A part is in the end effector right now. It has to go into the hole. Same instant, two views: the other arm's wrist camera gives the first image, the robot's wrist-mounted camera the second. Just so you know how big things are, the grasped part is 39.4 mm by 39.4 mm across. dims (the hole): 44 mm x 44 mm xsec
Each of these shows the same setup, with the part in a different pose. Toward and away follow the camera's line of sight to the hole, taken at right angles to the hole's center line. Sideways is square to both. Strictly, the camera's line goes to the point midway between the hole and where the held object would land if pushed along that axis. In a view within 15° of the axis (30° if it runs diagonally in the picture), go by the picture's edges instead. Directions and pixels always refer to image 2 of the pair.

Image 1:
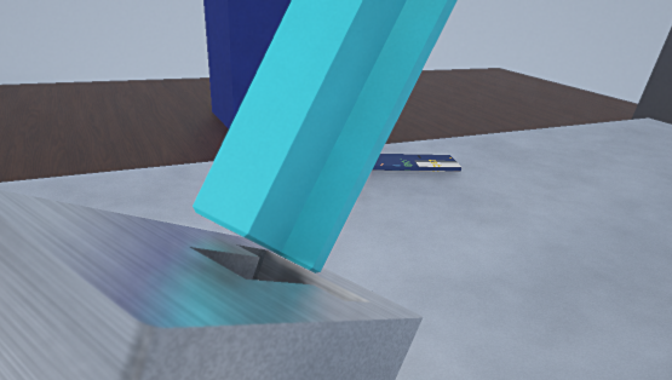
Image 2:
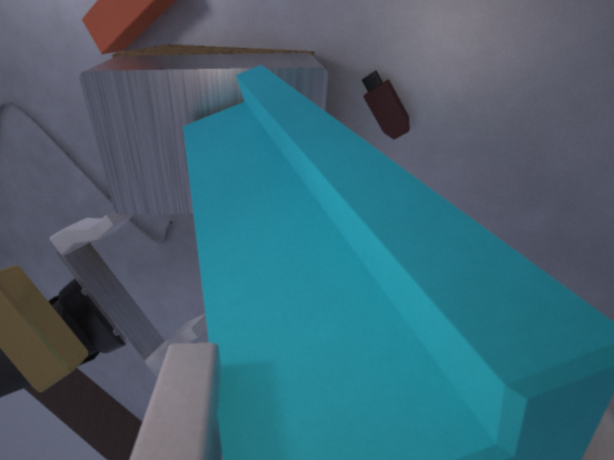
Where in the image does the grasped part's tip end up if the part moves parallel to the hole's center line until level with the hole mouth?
x=233, y=124

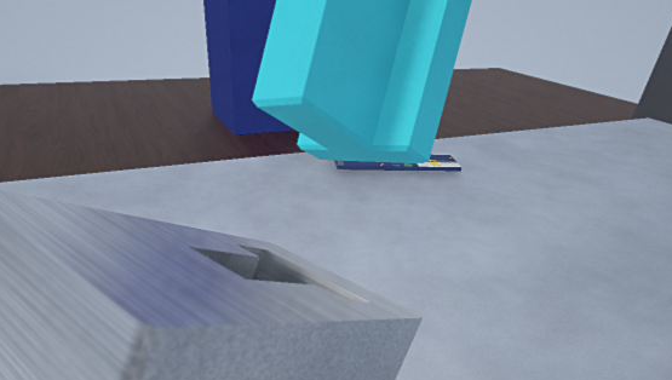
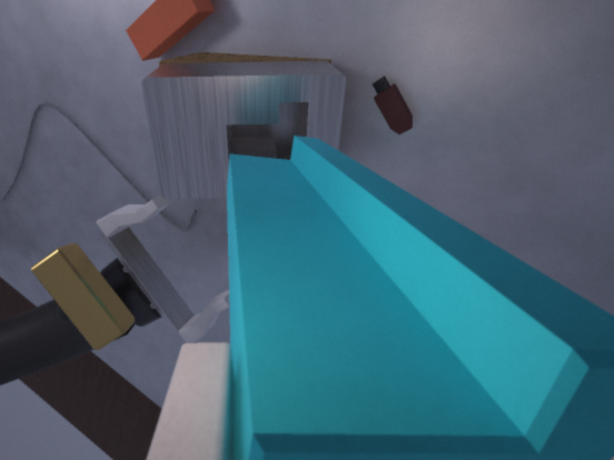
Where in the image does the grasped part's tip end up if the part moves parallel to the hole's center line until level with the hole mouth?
x=267, y=147

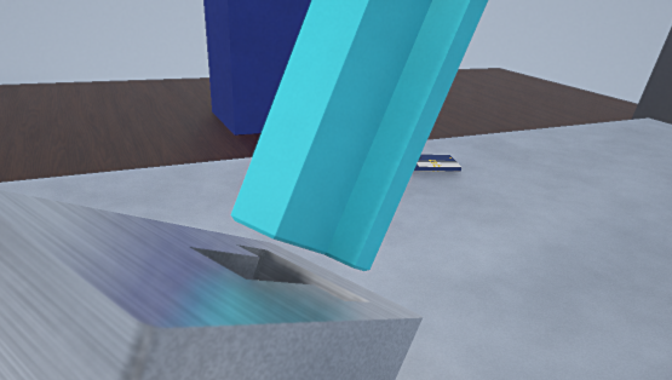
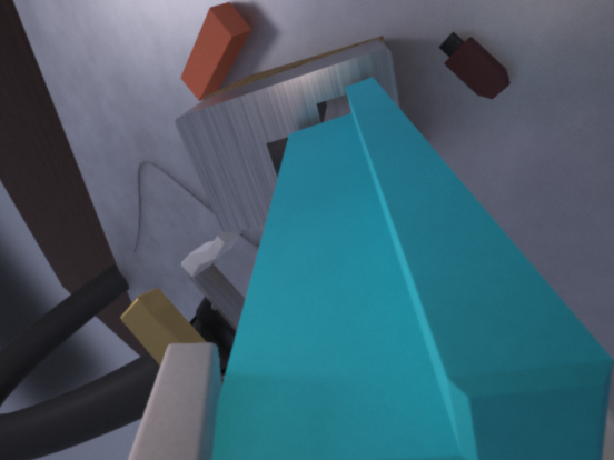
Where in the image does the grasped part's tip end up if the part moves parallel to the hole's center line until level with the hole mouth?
x=337, y=132

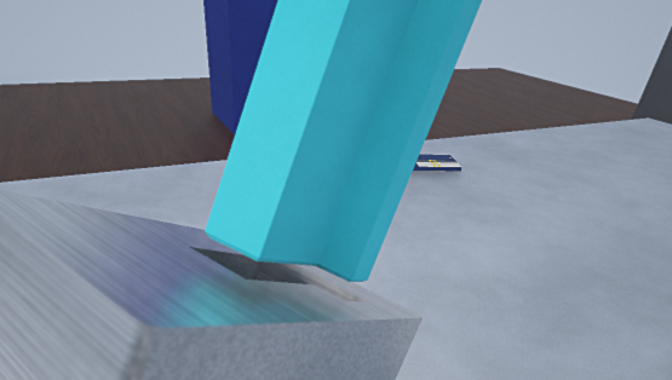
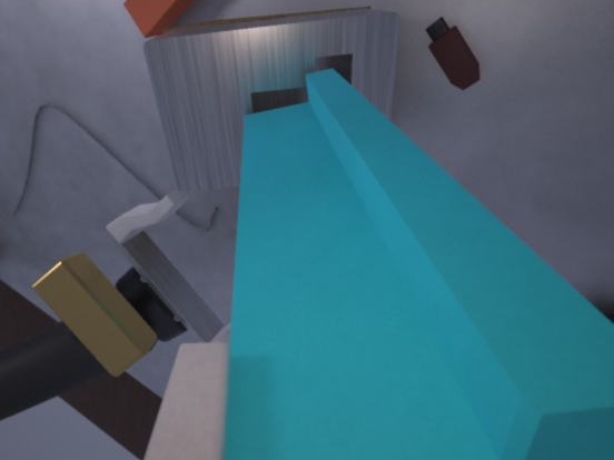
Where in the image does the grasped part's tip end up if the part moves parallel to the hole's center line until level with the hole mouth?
x=290, y=121
